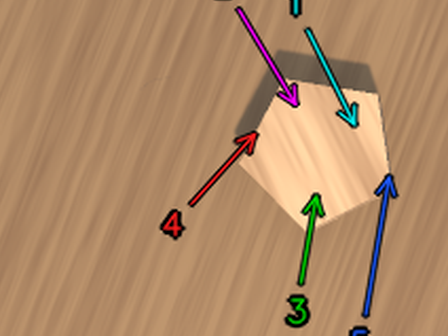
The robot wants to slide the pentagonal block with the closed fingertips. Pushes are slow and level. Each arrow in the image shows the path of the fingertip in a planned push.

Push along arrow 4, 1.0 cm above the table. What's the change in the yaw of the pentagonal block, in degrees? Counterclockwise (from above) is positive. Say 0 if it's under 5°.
-22
